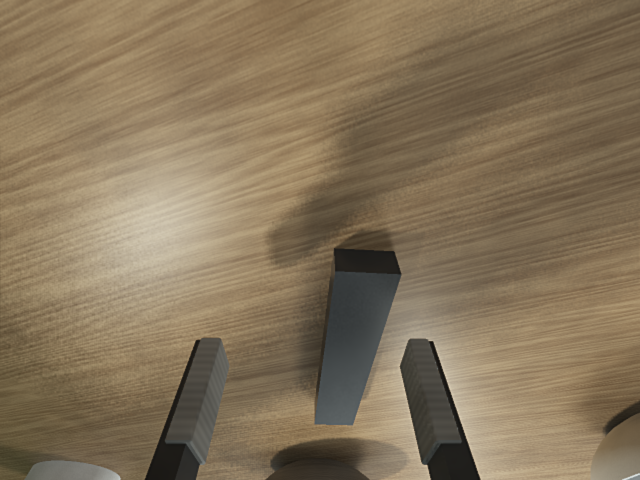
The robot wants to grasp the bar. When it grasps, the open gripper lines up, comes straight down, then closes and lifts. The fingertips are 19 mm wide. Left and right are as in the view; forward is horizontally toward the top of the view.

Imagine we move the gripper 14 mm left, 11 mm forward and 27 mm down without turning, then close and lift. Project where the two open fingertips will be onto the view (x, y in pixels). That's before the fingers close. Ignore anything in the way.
(206, 288) and (366, 290)

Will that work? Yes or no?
No

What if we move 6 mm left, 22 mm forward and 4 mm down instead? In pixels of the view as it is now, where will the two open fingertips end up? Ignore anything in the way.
(201, 312) and (394, 313)

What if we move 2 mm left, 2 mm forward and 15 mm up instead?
(211, 382) and (408, 383)

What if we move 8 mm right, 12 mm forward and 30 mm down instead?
(253, 283) and (410, 284)
